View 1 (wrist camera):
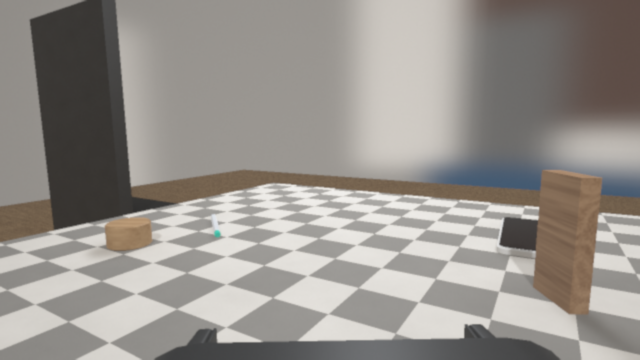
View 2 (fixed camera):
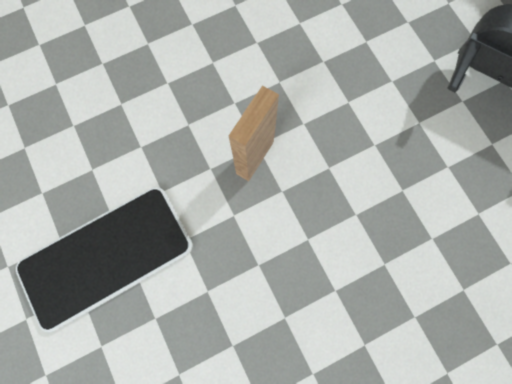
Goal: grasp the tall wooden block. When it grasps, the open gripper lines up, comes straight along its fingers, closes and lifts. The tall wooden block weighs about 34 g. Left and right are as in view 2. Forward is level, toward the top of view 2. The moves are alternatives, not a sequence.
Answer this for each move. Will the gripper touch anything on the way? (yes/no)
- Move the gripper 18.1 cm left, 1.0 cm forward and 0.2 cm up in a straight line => no
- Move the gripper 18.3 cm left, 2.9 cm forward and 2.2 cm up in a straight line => no
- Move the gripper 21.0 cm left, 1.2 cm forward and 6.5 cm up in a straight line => no
